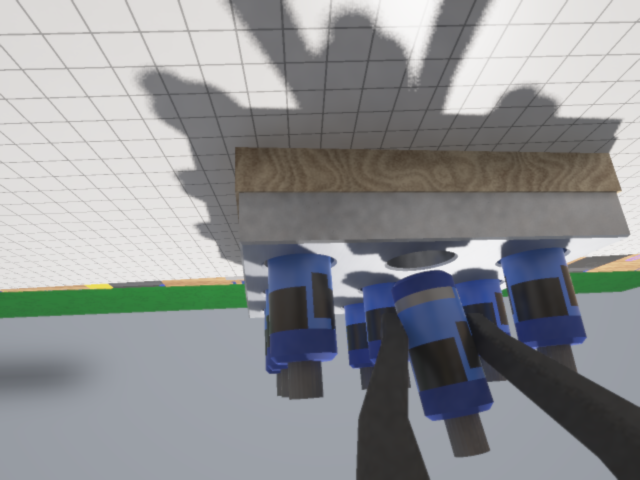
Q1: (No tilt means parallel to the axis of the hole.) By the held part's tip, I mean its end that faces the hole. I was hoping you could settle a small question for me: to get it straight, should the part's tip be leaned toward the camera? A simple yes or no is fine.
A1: Yes

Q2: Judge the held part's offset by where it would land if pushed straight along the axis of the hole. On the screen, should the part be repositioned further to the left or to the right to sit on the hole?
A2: It should be repositioned further to the right.

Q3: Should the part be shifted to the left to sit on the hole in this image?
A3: No

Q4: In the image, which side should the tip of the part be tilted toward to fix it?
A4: Right

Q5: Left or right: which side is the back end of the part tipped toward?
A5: Right

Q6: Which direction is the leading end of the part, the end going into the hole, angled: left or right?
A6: left
